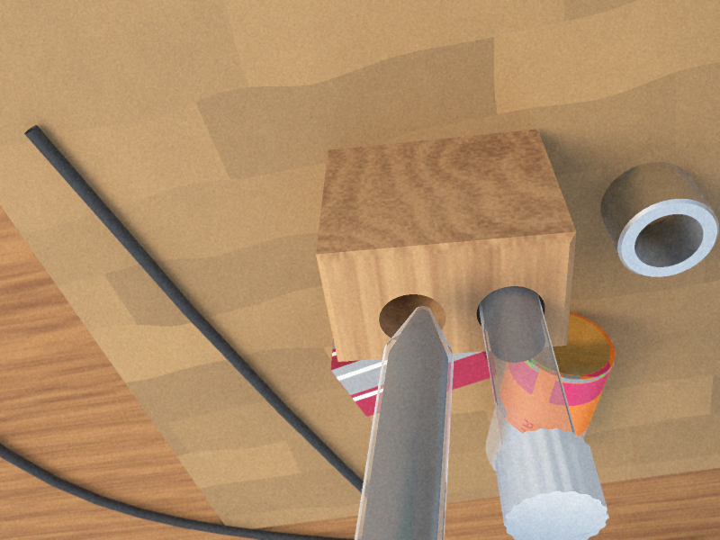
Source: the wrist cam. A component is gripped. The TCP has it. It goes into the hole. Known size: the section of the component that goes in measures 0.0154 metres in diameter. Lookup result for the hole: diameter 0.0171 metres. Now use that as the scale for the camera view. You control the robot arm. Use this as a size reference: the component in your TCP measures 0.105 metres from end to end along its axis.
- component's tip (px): (423, 311)
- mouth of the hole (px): (412, 319)
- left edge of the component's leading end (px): (414, 311)
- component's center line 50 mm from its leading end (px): (402, 507)
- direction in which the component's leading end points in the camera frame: [0.14, -0.66, 0.74]
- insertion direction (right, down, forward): [0.02, -0.63, 0.78]
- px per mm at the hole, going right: 3.9
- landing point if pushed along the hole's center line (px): (421, 283)

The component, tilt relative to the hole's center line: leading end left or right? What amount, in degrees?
right, 7 deg

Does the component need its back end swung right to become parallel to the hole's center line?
yes

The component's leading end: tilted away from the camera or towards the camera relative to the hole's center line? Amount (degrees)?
towards, 3 deg

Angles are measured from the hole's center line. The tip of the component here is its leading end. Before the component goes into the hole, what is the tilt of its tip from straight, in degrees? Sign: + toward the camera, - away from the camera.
+3°

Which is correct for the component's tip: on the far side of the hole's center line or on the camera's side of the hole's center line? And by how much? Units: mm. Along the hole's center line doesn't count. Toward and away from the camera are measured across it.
camera's side, 12 mm

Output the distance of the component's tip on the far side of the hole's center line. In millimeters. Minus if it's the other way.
-12
